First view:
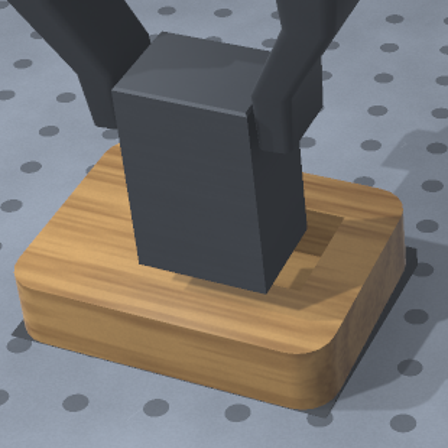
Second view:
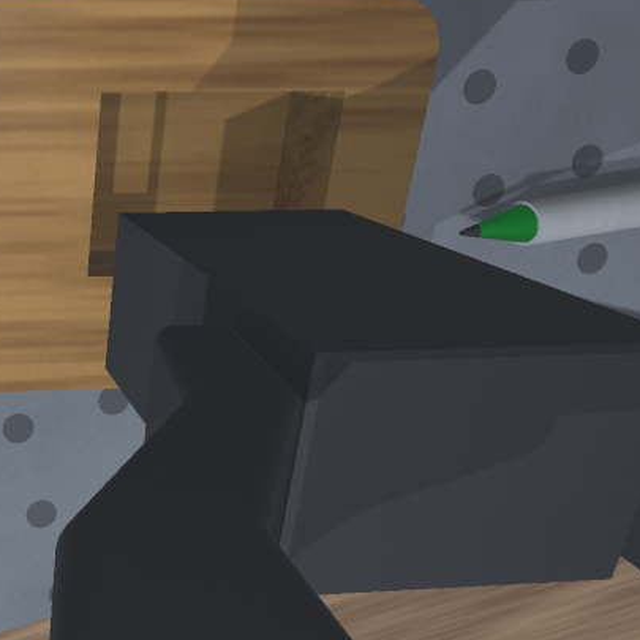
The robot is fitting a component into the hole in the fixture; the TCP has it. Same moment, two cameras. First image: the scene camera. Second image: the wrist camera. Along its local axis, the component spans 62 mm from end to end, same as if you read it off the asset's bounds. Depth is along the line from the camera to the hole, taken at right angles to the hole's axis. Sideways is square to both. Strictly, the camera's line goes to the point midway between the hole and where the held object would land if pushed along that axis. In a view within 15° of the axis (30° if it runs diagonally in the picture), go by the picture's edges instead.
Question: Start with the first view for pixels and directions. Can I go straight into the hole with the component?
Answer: Not yet. Shift the component 8.9 mm right and 14.0 mm to the far side. Then slide it straight in.
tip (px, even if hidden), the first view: [224, 248]
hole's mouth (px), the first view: [254, 237]
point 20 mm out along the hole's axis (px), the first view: [248, 184]
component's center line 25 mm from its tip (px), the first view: [215, 179]
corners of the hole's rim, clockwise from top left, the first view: [211, 188], [344, 217], [300, 291], [161, 258]
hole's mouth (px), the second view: [212, 186]
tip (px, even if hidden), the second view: [218, 289]
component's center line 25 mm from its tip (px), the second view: [292, 342]
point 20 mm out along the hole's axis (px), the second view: [266, 210]
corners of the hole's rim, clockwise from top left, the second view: [101, 92], [345, 90], [312, 271], [87, 276]
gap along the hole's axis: 9.5 mm
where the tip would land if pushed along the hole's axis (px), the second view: [196, 273]
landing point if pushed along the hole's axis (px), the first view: [227, 273]
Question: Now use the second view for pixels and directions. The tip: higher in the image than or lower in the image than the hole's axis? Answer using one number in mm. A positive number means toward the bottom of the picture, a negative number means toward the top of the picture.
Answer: 14.9
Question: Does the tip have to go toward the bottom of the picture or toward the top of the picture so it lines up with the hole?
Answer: up
